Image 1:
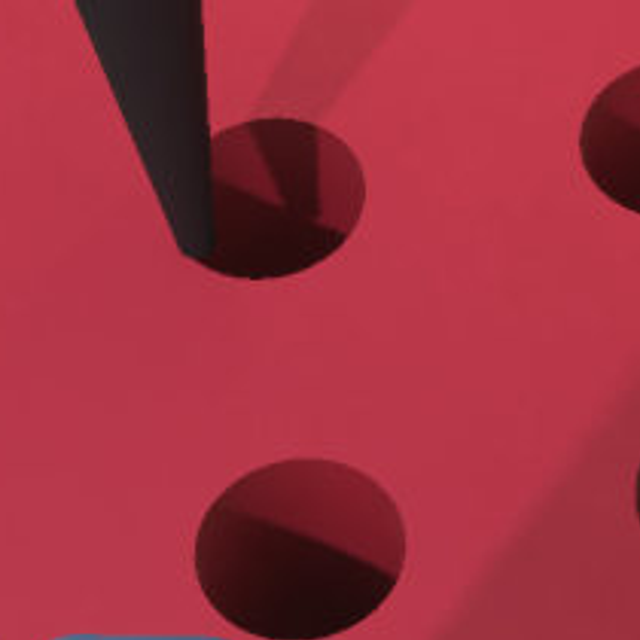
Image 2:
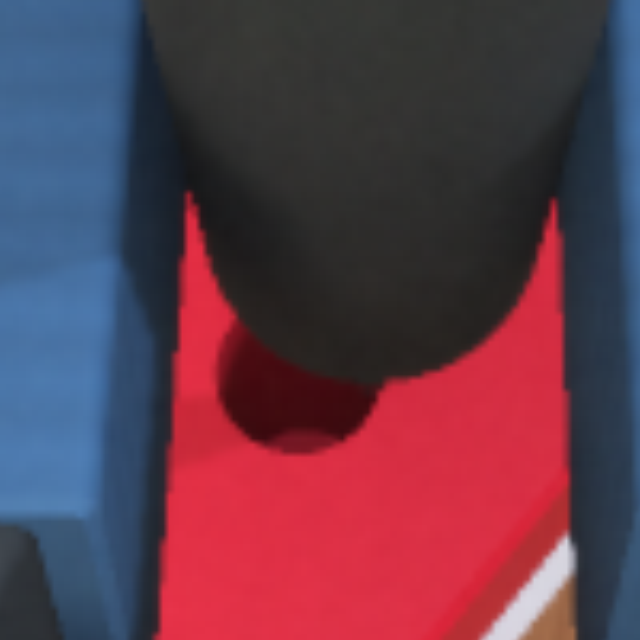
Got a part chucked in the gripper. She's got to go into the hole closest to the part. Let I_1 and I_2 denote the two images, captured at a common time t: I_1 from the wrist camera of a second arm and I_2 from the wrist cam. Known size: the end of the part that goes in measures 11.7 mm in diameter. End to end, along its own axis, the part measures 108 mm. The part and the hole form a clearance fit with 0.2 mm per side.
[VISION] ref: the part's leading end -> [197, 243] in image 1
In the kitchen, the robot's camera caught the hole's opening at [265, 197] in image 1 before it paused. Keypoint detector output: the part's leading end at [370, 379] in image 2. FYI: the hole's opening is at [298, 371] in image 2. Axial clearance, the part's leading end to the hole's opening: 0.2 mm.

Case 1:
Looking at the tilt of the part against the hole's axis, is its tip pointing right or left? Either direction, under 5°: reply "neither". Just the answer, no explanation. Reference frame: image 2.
neither
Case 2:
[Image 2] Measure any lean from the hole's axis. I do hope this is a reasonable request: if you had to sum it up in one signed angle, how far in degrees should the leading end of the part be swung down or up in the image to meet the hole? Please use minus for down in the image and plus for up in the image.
-3°
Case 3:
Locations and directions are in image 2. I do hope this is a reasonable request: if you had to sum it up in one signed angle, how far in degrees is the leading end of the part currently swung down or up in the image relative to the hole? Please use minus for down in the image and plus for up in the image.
+3°
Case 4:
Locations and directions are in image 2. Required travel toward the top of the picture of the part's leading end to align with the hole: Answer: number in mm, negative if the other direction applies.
0.6
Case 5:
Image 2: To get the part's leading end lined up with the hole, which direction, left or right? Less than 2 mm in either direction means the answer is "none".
Left
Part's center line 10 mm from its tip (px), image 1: [171, 131]
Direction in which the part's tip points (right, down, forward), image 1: [0.20, 0.46, 0.86]
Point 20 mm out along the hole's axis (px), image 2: [295, 291]
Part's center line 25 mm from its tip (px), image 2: [371, 299]
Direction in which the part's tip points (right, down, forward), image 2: [-0.01, 0.35, 0.94]
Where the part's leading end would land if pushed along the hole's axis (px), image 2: [370, 380]
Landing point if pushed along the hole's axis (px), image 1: [197, 245]
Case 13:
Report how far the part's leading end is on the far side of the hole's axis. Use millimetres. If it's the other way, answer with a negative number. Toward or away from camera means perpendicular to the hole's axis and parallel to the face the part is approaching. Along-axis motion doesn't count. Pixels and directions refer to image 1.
-2.5
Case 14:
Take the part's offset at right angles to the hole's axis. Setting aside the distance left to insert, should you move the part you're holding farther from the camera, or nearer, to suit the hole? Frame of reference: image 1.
Farther
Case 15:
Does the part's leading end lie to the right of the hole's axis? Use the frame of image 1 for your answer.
No
